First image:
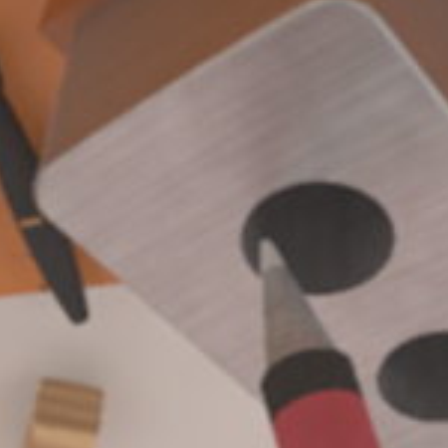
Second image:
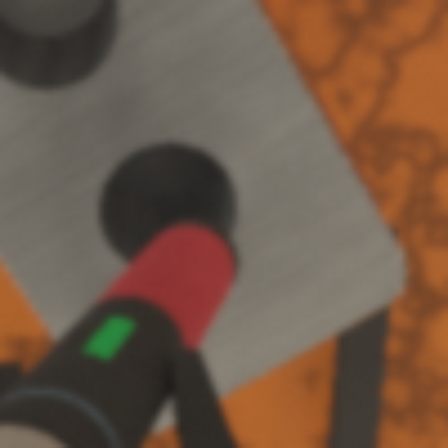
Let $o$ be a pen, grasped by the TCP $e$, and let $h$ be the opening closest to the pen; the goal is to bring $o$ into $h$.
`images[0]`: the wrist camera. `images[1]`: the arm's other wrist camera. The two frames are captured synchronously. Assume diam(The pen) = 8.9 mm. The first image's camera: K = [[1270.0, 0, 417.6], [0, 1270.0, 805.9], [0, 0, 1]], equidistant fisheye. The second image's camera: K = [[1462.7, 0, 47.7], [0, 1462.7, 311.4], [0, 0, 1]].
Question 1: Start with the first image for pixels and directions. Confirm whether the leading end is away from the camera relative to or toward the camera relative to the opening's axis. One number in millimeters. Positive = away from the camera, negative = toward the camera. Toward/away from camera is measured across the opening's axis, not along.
-1.8
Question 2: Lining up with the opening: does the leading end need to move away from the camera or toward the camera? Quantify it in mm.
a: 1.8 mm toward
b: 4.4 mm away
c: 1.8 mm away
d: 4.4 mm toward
c
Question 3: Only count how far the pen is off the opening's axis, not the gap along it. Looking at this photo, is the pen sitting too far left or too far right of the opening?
It's sitting too far left.
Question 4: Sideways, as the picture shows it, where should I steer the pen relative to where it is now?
Further right
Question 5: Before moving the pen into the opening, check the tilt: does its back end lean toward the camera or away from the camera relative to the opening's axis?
Away
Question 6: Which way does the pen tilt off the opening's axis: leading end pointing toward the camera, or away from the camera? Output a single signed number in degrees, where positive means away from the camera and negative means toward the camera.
-9
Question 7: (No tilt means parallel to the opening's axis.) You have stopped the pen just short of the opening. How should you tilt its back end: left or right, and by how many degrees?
Left, 14°
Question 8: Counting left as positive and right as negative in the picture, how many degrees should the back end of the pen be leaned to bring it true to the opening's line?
14°
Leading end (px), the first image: [265, 242]
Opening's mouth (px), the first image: [317, 240]
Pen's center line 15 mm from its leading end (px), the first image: [301, 358]
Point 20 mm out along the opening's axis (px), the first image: [319, 379]
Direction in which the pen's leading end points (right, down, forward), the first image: [-0.28, -0.93, 0.24]
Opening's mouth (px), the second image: [168, 209]
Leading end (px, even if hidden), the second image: [215, 234]
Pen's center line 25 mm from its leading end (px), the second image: [184, 276]
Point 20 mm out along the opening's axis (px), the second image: [183, 271]
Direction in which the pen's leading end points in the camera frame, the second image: [0.23, -0.21, 0.95]
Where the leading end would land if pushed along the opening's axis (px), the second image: [212, 227]
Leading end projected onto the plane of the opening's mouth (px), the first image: [266, 227]
